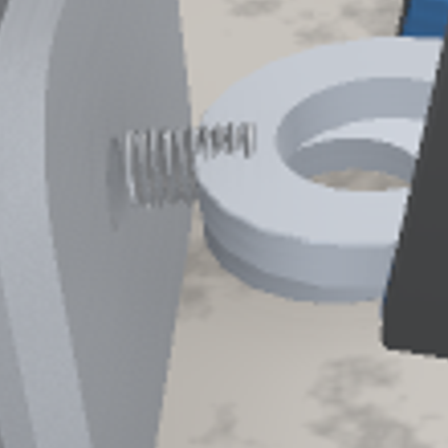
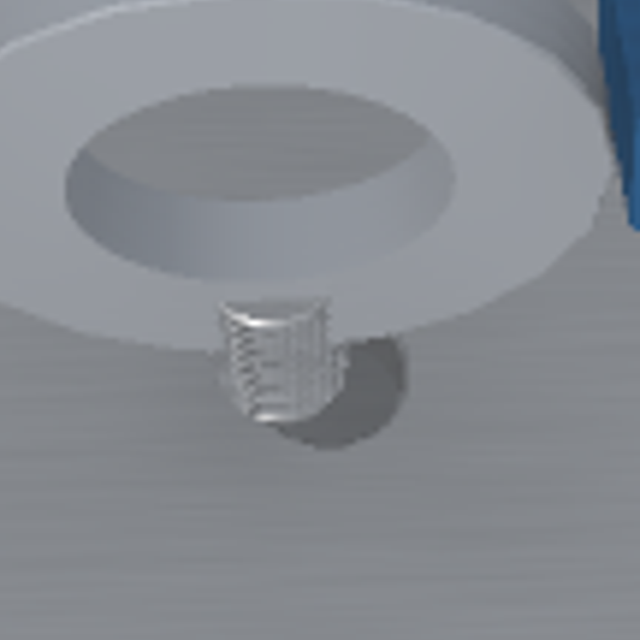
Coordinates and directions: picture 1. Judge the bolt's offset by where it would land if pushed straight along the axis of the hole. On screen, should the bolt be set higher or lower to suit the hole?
lower
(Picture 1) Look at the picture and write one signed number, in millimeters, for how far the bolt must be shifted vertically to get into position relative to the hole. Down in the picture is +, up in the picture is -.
+2 mm
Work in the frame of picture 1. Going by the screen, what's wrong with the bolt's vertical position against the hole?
It's high
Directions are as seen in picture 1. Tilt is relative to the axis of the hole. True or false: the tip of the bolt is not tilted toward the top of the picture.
True
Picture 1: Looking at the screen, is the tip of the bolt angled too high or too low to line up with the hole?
Too low
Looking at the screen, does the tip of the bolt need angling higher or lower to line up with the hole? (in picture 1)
Higher
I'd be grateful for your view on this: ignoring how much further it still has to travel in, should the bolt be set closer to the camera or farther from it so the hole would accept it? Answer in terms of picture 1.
closer
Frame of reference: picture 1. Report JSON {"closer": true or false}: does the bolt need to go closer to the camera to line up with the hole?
{"closer": true}
